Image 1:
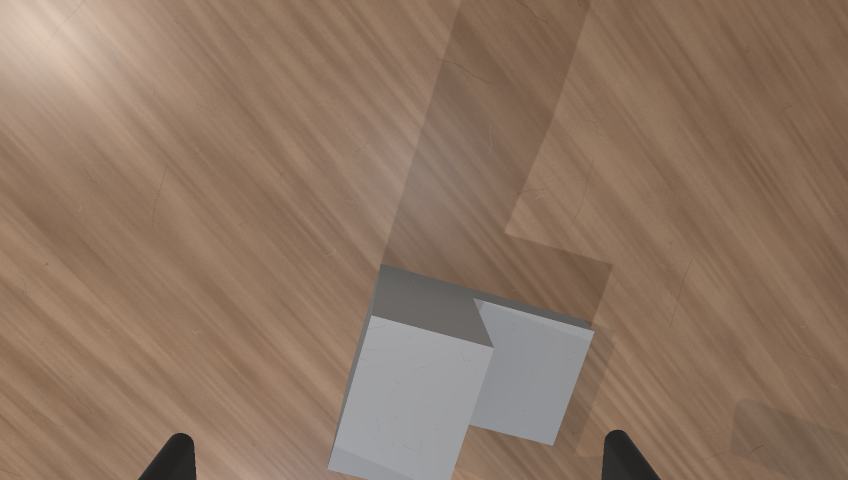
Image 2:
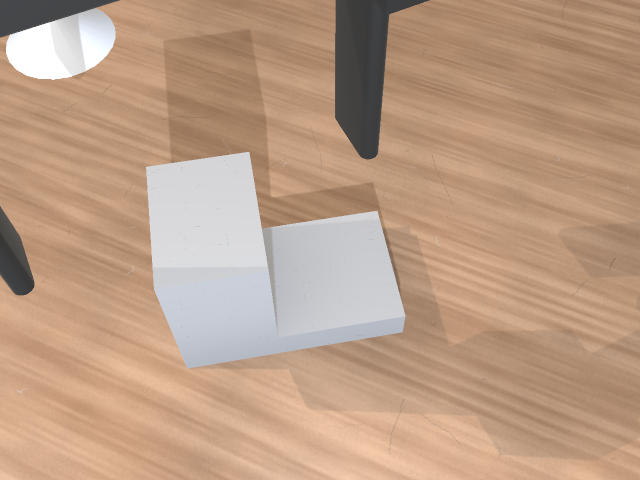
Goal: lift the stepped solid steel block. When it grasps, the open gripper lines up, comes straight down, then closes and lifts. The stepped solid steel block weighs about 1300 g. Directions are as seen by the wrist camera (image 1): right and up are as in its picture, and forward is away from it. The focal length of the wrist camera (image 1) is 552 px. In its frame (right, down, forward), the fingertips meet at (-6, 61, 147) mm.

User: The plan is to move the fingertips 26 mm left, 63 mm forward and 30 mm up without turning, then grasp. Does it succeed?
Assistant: Yes
